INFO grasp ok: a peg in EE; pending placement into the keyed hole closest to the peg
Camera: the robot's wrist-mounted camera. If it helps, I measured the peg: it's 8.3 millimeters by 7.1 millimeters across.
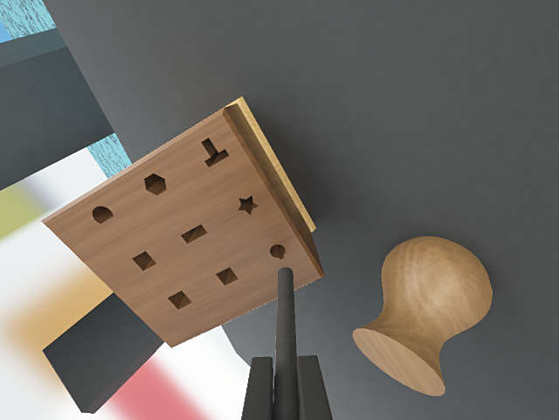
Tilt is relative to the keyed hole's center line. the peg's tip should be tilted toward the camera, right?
no
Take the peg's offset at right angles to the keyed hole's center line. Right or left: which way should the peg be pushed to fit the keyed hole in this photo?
It should be pushed to the left.
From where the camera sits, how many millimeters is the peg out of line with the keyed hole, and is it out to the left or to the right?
2.8 mm, to the right
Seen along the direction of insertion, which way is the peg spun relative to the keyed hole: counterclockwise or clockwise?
It's spun clockwise.
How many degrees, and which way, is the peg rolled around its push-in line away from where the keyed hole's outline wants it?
27° clockwise.
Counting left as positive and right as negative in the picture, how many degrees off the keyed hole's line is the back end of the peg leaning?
4°
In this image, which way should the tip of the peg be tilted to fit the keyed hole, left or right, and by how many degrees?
Left, 4 degrees
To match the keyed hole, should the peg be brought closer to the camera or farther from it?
Closer
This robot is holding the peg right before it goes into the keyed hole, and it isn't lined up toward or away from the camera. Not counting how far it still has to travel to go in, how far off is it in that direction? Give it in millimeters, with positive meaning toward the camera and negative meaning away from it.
-5.8 mm
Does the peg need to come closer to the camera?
Yes.
